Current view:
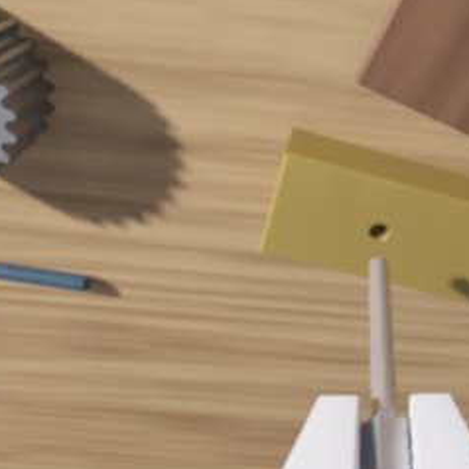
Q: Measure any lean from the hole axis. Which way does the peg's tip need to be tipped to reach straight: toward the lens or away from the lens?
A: Away from the lens, by 5.7°.
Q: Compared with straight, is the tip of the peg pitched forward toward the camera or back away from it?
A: The tip is pitched forward toward the camera.
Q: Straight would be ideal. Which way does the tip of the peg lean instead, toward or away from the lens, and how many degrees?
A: Toward the lens, 5.7°
